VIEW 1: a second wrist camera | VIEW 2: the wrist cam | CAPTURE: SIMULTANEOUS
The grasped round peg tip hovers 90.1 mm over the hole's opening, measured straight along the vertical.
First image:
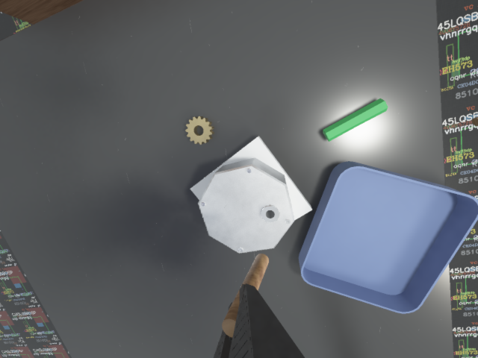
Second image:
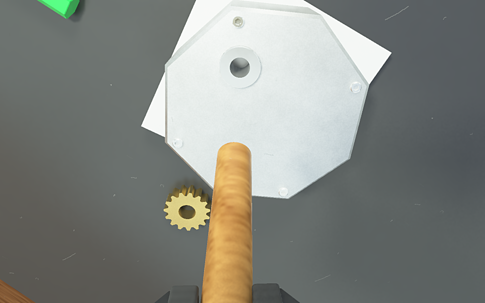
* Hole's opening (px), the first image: (270, 214)
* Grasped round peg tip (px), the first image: (262, 259)
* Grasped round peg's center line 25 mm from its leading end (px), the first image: (253, 278)
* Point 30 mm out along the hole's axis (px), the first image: (269, 226)
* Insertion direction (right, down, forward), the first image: [0.16, -0.26, 0.95]
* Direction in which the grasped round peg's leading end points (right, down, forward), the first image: [0.33, -0.17, 0.93]
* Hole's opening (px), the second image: (239, 67)
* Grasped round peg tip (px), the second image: (234, 155)
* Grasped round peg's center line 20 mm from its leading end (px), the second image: (231, 204)
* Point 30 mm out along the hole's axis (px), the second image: (238, 84)
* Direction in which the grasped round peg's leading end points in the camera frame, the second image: [0.01, -0.62, 0.79]
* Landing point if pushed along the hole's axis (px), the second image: (239, 77)
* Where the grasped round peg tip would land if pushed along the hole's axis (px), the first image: (266, 212)

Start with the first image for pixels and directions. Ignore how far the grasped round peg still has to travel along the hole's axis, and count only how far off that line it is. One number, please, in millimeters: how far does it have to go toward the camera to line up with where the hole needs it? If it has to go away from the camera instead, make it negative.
-2.2 mm

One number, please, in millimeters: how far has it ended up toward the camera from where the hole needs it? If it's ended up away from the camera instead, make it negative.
+2.2 mm

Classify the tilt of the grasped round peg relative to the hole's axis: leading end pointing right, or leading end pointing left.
Right

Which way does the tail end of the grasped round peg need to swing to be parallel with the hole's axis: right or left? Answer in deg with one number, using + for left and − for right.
-10

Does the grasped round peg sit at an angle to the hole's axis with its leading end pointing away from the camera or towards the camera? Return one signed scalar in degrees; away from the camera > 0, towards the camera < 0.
5

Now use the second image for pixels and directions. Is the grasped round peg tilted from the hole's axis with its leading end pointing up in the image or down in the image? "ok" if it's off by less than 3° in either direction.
Up

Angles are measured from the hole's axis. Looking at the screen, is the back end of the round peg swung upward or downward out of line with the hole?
downward
